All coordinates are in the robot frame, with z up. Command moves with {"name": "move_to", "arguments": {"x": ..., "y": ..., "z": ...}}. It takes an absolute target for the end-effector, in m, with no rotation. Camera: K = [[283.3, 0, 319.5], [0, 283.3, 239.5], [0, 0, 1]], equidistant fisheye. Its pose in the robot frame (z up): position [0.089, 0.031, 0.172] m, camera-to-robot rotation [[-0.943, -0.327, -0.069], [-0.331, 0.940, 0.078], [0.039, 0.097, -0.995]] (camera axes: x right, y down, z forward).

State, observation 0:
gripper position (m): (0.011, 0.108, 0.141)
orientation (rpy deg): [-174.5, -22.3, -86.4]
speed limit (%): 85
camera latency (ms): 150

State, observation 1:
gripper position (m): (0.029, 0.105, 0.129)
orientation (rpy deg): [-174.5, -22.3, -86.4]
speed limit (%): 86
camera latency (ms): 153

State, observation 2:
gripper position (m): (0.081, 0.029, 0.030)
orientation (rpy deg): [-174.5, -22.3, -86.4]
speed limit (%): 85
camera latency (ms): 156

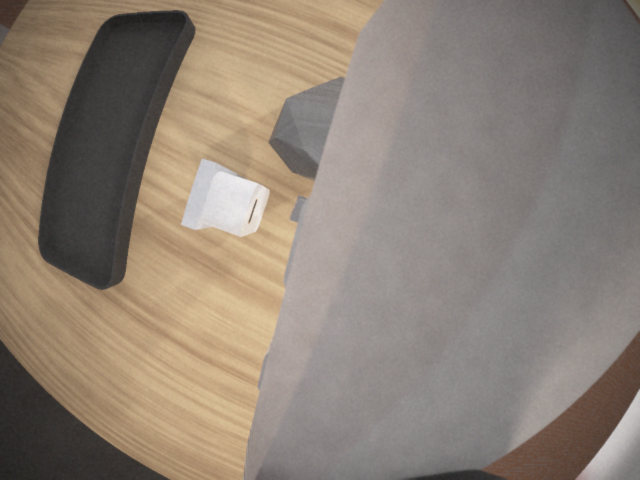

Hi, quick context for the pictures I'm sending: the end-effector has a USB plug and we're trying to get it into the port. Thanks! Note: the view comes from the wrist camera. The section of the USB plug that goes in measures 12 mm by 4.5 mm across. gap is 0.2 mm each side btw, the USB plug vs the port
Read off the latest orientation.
[-174.5, -22.3, -86.4]

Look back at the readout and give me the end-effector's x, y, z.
(0.081, 0.029, 0.030)
